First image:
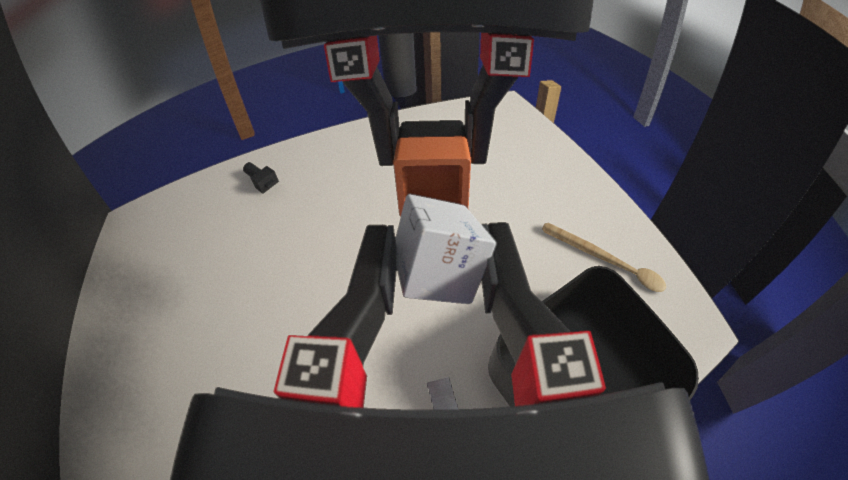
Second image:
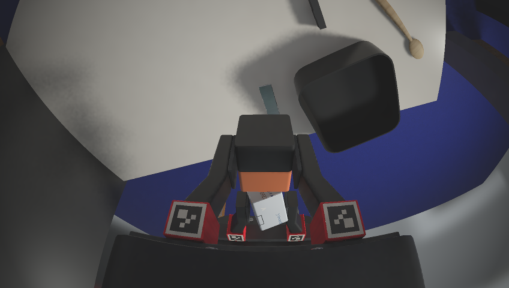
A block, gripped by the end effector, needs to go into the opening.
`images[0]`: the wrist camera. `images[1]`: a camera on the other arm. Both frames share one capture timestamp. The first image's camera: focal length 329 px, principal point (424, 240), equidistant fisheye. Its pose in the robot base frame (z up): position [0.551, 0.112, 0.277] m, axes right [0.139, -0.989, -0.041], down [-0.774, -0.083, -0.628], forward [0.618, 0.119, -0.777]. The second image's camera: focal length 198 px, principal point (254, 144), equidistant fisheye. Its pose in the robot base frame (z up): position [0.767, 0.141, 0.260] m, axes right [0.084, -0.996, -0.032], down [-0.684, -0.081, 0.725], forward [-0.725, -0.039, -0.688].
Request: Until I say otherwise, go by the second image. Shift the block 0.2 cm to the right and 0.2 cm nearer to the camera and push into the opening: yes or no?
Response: No. Tilt the block's back end 12° to the left and 18° further from the camera, pivoting on its leading end. Twist it 19° anticlockwise, as seen from its back end. Then make that move, and guide it straight in.

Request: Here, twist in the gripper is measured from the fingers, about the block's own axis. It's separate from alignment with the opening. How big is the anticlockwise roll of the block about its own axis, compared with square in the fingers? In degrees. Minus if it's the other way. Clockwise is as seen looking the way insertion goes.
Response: -17

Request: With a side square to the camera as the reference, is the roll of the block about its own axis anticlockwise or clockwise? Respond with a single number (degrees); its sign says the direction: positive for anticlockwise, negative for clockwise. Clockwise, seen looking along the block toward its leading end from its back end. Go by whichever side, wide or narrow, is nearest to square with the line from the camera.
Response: -8
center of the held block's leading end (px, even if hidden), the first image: (428, 228)
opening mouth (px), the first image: (432, 190)
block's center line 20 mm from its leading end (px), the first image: (441, 253)
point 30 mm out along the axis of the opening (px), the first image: (433, 239)
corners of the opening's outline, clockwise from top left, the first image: (401, 166), (463, 164), (461, 212), (405, 213)
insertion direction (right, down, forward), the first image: [0.02, -0.70, 0.72]
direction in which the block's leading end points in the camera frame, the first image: [-0.19, -0.44, 0.88]
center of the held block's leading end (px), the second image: (262, 189)
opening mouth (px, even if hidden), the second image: (264, 173)
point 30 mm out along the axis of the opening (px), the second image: (264, 198)
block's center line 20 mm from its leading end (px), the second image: (267, 208)
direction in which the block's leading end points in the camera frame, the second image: [-0.24, -0.90, -0.36]
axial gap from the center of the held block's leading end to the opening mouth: 2.2 cm
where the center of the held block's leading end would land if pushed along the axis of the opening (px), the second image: (262, 171)
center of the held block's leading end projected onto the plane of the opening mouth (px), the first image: (429, 194)
